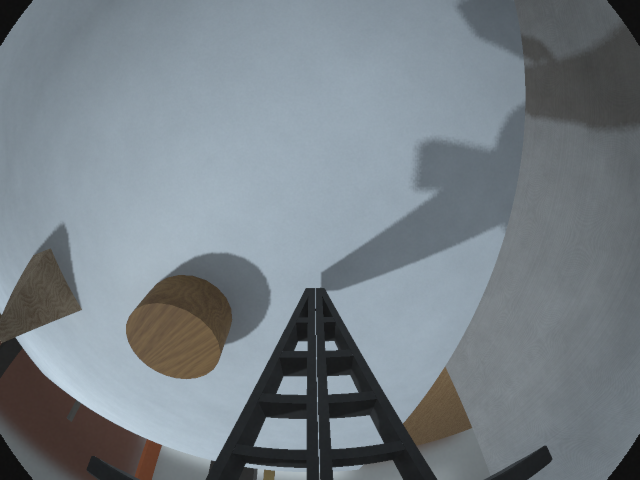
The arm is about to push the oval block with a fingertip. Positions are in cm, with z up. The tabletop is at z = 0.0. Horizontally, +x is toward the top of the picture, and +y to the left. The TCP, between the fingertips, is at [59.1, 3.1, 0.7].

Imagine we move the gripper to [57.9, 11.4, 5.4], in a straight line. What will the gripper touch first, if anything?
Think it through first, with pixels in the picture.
Path of the gripper's tip: [315, 297] to [120, 374]
Height above the table: 0.7 cm to 5.4 cm
Nothing is in the way.
Answer: Nothing
